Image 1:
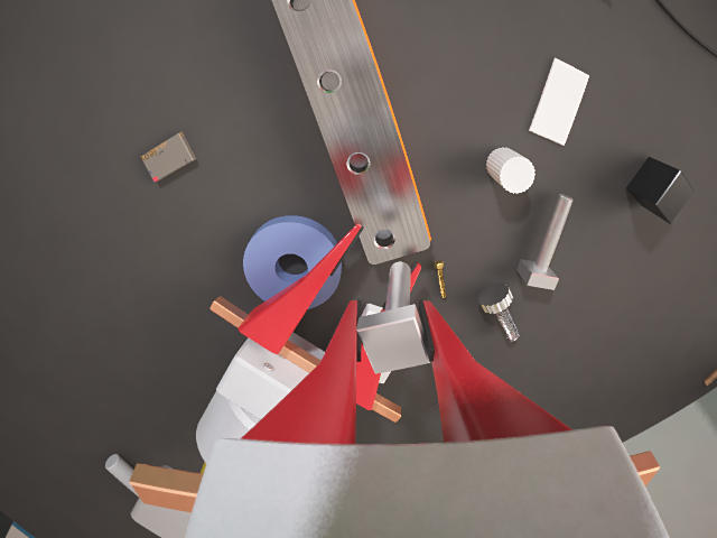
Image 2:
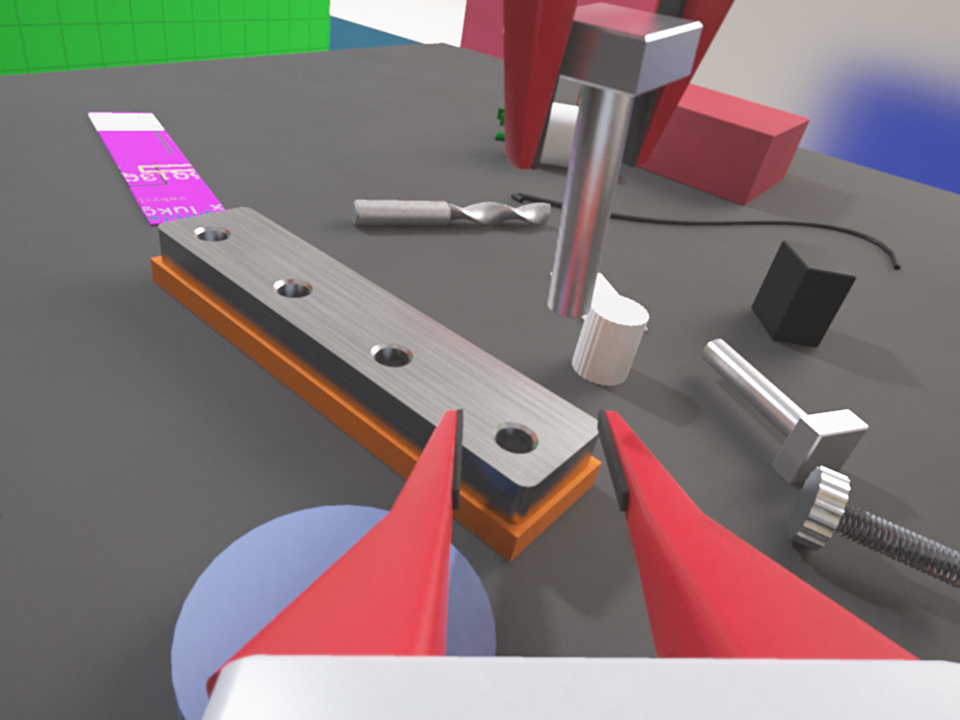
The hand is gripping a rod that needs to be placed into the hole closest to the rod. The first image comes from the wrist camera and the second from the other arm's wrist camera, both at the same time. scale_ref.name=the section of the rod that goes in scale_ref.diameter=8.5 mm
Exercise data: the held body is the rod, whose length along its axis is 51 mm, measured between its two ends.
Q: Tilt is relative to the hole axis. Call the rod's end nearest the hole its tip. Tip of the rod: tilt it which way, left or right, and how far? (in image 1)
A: 7° to the left
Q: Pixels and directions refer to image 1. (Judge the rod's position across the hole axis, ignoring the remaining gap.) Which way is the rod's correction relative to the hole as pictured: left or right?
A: Left
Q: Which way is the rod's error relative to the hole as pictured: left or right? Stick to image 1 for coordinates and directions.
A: Right
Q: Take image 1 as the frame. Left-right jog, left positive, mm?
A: 4.8 mm
